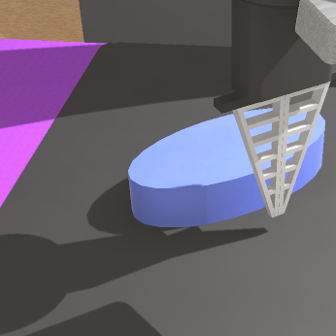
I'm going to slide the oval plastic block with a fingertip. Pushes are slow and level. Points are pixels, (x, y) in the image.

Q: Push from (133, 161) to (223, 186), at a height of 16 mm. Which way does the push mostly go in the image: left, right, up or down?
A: right

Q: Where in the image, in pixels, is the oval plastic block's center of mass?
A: (231, 163)

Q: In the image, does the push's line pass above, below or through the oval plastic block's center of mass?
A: Below it

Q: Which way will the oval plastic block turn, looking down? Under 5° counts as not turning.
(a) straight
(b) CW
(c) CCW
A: c
